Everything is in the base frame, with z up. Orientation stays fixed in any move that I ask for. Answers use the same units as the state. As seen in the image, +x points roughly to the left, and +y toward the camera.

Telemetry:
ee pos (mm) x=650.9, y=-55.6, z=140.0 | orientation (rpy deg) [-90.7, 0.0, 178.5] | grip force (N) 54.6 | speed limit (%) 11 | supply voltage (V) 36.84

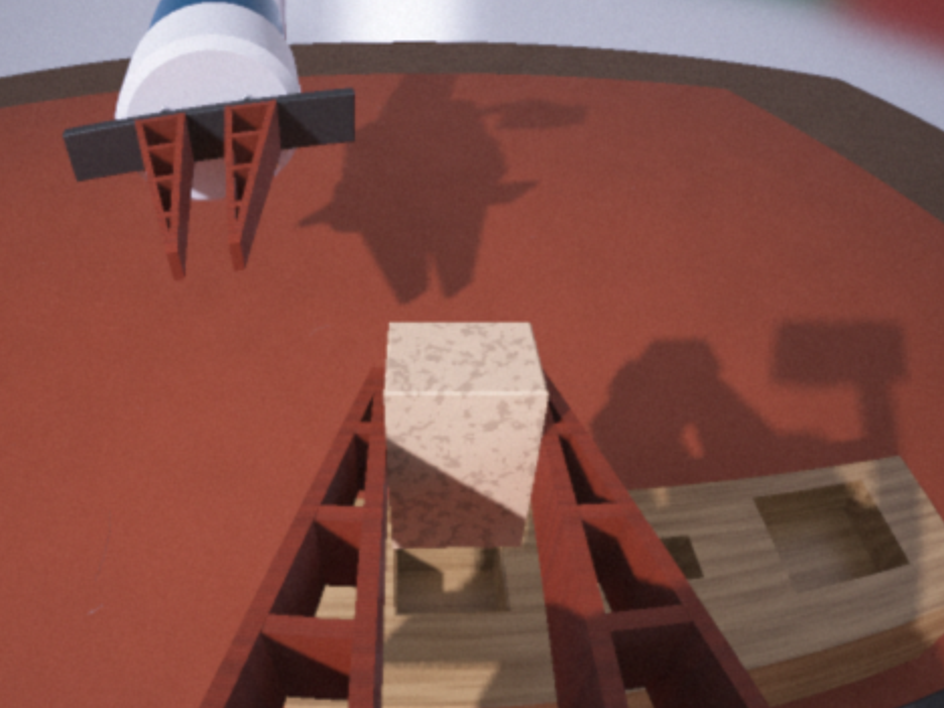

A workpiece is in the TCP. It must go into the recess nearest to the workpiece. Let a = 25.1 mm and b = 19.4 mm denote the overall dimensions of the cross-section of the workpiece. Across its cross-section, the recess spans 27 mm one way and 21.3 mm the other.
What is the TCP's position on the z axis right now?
140.0
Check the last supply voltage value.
36.84 V
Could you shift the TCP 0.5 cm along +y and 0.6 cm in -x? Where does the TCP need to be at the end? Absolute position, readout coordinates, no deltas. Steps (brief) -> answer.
Now at x=650.9, y=-55.6, z=140.0
Move by x=-6.0, y=5.0, z=0.0
x: 650.9 - 6.0 = 644.9
y: -55.6 + 5.0 = -50.6
z: 140.0 + 0.0 = 140.0
Answer: x=644.9, y=-50.6, z=140.0
